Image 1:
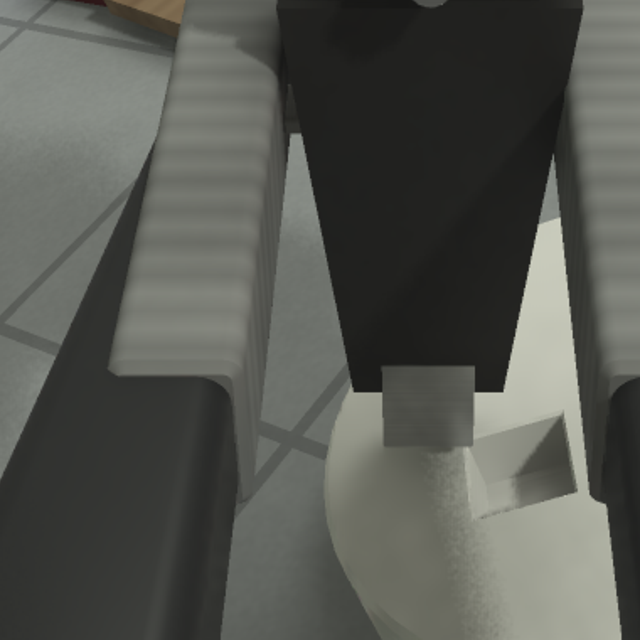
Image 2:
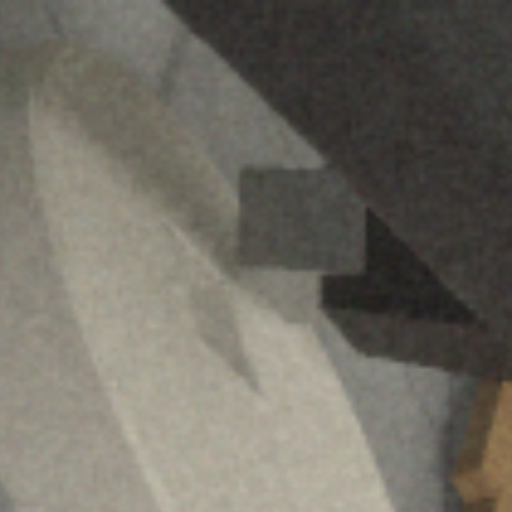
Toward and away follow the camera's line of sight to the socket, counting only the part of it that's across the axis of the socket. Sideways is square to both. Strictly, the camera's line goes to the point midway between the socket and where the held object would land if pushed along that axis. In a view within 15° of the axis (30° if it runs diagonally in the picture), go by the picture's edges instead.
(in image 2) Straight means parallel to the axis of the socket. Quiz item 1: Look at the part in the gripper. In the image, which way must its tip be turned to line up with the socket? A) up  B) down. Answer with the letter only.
B
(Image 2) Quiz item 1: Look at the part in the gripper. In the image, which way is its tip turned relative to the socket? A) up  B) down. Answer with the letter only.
A
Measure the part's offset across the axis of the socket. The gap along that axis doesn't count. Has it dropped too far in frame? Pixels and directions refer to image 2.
No
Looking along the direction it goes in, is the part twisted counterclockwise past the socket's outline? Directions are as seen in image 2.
No.
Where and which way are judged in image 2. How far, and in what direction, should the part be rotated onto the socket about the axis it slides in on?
3.7 degrees counterclockwise
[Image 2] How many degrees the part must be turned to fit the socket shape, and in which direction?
3.7° counterclockwise
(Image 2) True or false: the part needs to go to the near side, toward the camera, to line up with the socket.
True
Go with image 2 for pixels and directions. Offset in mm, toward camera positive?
-6.9 mm
